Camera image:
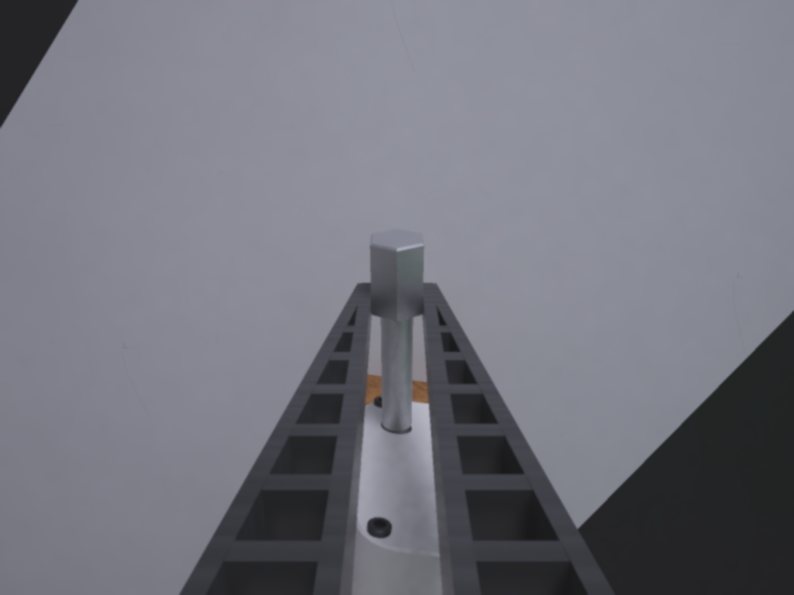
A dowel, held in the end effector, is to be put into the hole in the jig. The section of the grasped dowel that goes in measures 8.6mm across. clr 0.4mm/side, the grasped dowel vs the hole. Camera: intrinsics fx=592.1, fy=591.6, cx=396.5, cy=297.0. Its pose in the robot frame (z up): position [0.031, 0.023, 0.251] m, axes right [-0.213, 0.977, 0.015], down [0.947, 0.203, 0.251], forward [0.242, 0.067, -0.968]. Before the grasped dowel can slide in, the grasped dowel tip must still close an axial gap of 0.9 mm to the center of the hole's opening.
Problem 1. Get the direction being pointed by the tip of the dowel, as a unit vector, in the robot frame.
[0.96, 0.21, -0.20]

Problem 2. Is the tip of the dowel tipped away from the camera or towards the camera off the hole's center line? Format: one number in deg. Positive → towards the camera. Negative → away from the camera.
-12.2

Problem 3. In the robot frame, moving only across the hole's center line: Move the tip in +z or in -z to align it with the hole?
-z

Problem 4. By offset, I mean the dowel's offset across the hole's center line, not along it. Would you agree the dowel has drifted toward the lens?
Yes

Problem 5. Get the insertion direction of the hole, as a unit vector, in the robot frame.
[1.00, 0.07, 0.00]

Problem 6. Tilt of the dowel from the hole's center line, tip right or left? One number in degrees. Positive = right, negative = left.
7.3

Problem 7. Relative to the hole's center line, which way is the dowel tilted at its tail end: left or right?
left
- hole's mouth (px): [396, 426]
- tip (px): [397, 425]
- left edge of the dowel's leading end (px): [386, 424]
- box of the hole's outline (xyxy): [380, 419, 412, 434]
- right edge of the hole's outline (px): [412, 429]
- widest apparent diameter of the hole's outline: 32 px
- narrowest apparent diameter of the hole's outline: 15 px
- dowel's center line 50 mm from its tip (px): [397, 267]
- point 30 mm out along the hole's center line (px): [411, 330]
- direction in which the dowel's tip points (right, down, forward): [0.00, 0.90, 0.44]
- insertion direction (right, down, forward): [-0.14, 0.96, 0.25]
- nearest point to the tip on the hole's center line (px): [396, 423]
